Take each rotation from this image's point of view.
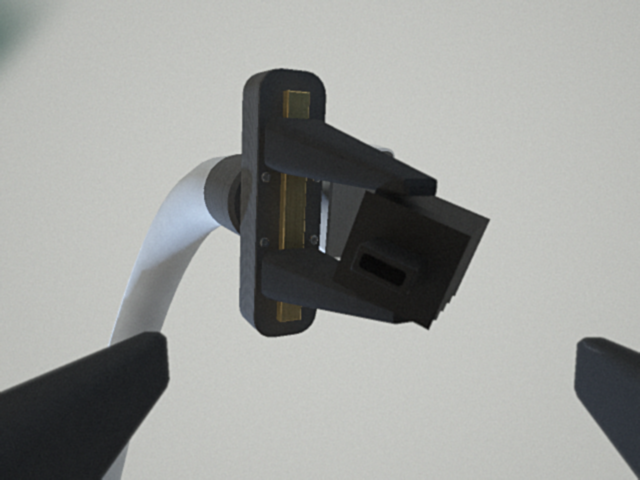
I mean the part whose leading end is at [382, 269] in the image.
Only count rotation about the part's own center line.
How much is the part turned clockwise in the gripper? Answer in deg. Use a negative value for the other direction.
18

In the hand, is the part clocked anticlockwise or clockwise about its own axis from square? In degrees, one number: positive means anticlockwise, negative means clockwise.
-18
